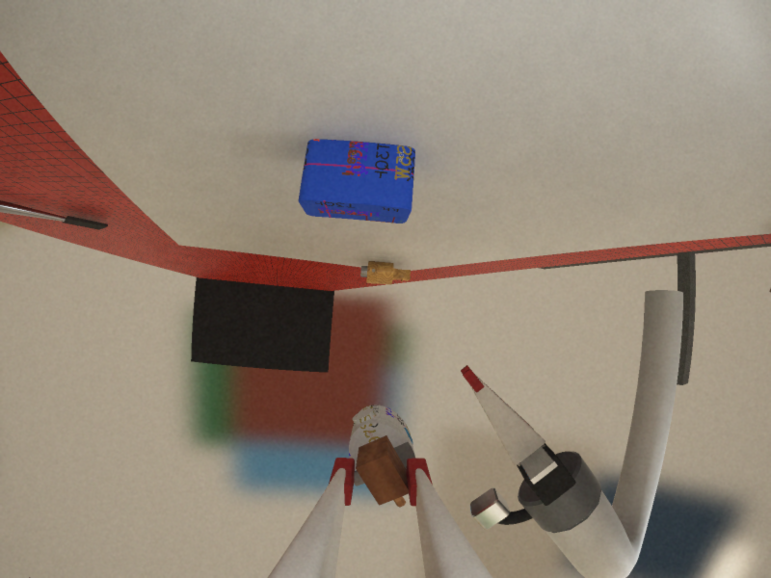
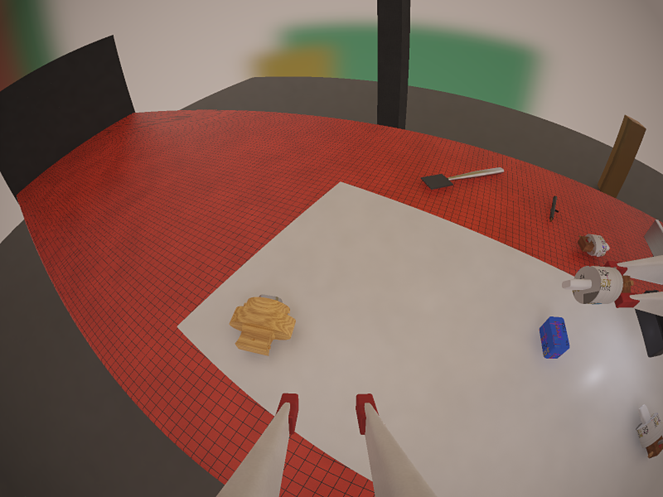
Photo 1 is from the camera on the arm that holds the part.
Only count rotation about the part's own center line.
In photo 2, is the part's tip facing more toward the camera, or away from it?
Toward

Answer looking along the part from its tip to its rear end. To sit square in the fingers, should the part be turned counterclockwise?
Yes

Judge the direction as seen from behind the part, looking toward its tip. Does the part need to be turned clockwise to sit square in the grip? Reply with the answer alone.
Yes
